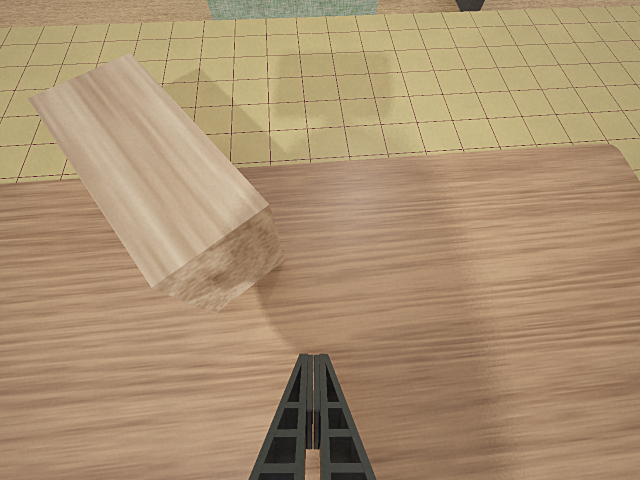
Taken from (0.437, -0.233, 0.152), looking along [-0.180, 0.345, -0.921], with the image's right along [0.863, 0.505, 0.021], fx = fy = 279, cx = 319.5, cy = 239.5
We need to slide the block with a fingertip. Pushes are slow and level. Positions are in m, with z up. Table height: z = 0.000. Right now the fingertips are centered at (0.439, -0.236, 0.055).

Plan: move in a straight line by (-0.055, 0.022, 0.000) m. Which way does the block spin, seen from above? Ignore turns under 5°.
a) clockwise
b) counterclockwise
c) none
c

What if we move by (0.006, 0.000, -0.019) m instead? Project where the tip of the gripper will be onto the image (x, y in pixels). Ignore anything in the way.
(326, 377)

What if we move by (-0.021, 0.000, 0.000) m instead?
(259, 336)
